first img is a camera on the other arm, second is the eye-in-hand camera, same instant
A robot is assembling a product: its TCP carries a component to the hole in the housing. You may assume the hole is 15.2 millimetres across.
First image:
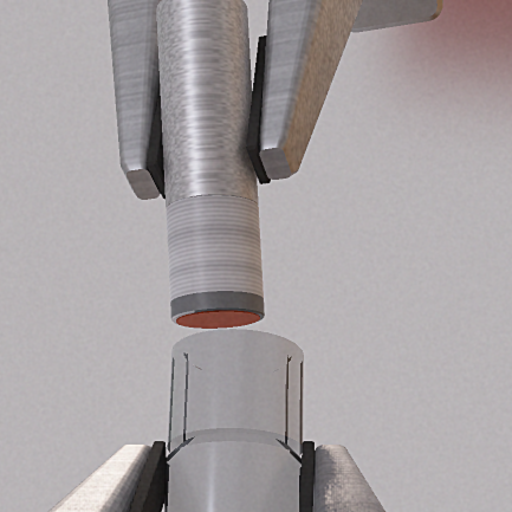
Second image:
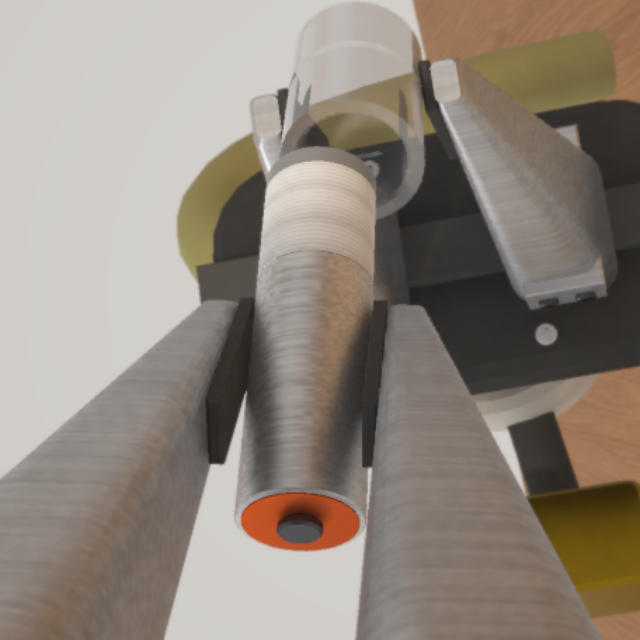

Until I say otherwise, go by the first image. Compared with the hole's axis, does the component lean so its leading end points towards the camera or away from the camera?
Away

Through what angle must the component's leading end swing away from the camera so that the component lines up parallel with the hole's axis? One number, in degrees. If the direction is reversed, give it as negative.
-13

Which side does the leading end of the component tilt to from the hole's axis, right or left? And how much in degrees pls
Right, 5°

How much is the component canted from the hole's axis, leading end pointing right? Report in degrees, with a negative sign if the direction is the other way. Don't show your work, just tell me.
+5

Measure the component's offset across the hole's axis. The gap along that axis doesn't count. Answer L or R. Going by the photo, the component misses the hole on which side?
L

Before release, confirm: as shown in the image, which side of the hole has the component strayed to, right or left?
Left

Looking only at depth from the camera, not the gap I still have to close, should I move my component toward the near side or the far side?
Toward the near side.

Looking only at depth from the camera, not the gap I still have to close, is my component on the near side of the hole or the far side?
It's on the far side.

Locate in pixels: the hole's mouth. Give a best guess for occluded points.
(237, 355)

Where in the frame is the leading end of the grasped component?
(218, 320)

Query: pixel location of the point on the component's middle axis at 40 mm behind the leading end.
(205, 69)

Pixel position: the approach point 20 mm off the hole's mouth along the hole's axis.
(241, 236)

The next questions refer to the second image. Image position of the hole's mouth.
(352, 163)

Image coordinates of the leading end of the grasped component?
(322, 182)

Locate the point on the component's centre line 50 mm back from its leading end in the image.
(300, 523)

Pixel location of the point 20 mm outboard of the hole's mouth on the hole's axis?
(347, 251)

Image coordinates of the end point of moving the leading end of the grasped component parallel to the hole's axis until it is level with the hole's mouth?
(324, 155)

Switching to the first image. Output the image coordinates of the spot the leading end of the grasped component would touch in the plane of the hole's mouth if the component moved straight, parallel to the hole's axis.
(216, 360)

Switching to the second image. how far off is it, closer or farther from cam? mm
closer, 1 mm
